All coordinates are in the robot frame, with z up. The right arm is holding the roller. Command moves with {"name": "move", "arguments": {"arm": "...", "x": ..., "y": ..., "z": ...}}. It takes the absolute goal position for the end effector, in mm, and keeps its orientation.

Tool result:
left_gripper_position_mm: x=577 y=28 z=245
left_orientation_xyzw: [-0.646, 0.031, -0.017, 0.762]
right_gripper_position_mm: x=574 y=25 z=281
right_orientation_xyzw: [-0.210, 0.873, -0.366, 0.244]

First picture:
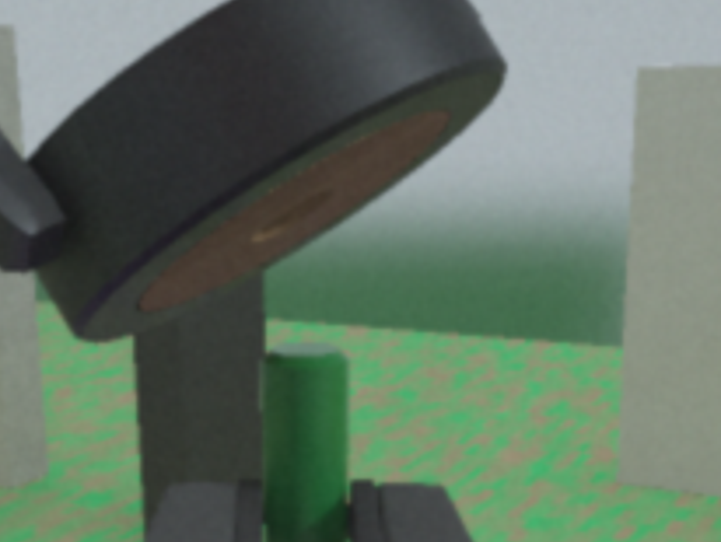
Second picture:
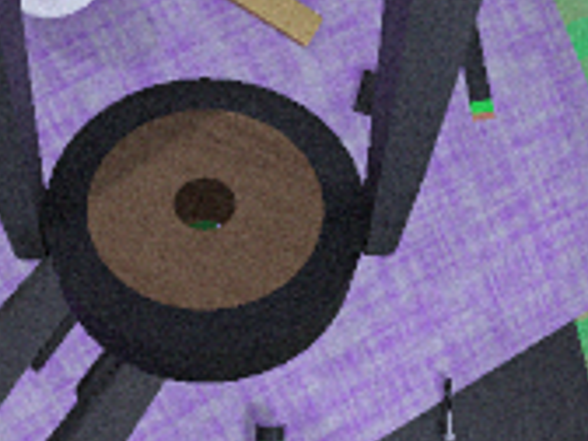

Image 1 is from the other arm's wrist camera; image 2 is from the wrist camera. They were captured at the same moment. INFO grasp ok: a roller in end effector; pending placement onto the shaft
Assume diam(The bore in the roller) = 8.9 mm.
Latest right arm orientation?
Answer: [-0.210, 0.873, -0.366, 0.244]
